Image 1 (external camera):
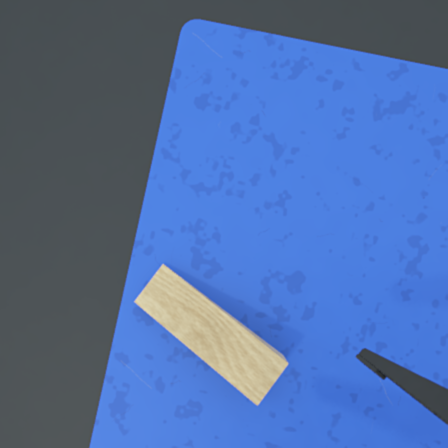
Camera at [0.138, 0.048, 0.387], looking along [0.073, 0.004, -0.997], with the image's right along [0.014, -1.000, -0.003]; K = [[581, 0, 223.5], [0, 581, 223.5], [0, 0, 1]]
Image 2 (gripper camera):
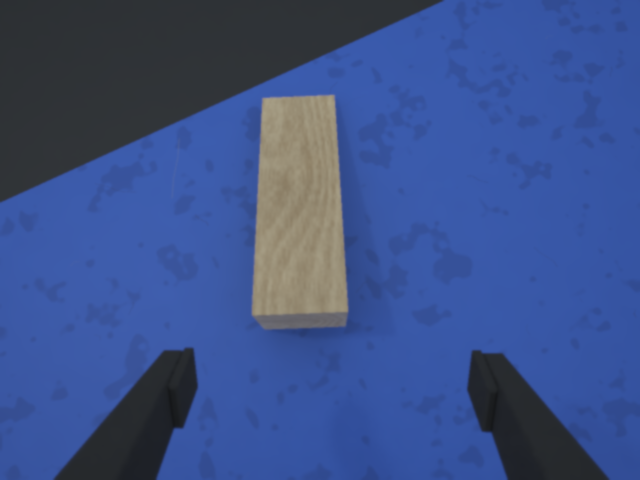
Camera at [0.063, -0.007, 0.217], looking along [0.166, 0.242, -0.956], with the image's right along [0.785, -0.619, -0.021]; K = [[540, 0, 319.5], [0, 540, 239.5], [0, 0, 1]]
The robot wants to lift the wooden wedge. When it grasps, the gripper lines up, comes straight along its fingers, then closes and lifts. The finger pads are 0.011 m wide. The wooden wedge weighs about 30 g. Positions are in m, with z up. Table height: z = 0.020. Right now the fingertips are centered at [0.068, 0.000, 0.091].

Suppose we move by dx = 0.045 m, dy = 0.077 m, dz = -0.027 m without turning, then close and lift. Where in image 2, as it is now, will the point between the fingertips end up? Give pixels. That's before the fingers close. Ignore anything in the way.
[292, 94]

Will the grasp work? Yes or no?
No
